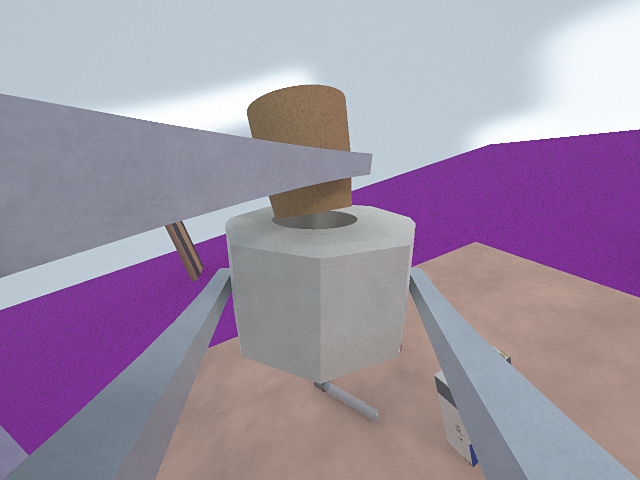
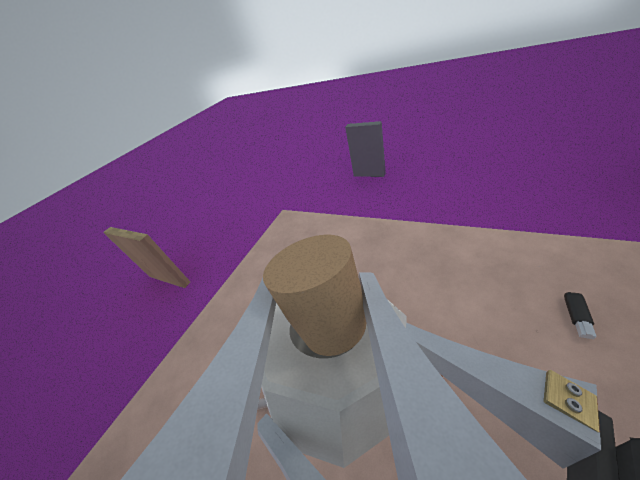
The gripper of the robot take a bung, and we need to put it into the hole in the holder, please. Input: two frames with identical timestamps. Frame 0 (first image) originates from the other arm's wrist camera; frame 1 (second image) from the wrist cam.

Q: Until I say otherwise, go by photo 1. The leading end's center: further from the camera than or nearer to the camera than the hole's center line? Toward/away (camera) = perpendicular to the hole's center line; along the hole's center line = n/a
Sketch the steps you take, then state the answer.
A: Photo 1: leading end at [313, 212], hole at [314, 218]
Photo 2: leading end at [334, 326], hole at [325, 326]
Let g be the gap along the axis, d the offset away from photo 1's camera, and s the offset to the right in photo 1
s ≈ -0.3 mm
In photo 1 it looks 2.0 mm out along the axis: 0.98 g + 0.22 d = 2.0
In photo 2 it looks 3.7 mm across the axis (right is positive): -0.74 d + 0.67 s = 3.7
Solving: g = 3.2 mm, d = -5.3 mm
Answer: Nearer

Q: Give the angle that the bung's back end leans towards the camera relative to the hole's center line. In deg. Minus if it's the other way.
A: -10

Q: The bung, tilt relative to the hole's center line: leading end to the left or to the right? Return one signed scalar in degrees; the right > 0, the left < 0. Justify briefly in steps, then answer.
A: Leading end at [313, 212]
30 mm back along its center line: [298, 121]
If it were straight, that would be at [313, 116]
The difference has a component of 14.8 px to the left
At about 3.14 px/mm, that's 14.8 / 3.14 = 4.7 mm
Its back end leans asin(4.7 / 30) = 9° that way, so its leading end points to the right
Answer: 9

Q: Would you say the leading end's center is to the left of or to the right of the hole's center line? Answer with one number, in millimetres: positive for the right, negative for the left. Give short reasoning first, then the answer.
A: Leading end at [313, 212], hole at [314, 218]
Gap along the axis ≈ 3.2 mm
Pushed straight in, it lands at [313, 221]
Its miss has a component of 0.9 px to the left
Scale that way ≈ 2.83 px/mm
Offset = 0.9 / 2.83 = 0.3 mm
Answer: -0.3

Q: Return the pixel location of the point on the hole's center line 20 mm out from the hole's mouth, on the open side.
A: [314, 161]

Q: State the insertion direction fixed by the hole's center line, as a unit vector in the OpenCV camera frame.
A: [0.00, 0.96, 0.28]

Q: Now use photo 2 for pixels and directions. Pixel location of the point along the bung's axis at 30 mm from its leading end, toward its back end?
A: [310, 269]

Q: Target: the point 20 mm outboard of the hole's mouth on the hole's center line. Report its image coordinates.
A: [321, 289]

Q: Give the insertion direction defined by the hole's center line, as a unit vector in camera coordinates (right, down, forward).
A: [0.08, 0.89, 0.45]

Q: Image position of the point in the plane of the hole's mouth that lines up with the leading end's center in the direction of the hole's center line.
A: [335, 332]

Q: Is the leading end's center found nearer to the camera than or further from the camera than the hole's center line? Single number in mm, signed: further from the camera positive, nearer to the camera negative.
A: -3.7

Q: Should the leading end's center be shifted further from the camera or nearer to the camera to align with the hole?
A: Further
